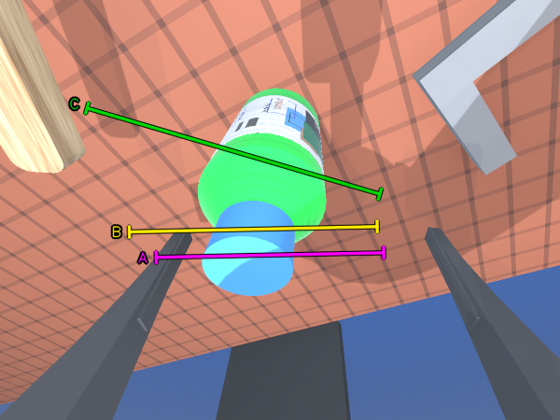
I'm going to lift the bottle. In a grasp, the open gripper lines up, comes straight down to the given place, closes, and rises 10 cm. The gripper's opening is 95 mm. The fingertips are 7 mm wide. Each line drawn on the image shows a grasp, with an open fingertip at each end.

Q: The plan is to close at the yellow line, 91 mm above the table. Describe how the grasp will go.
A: It's held firmly, and lifts cleanly.
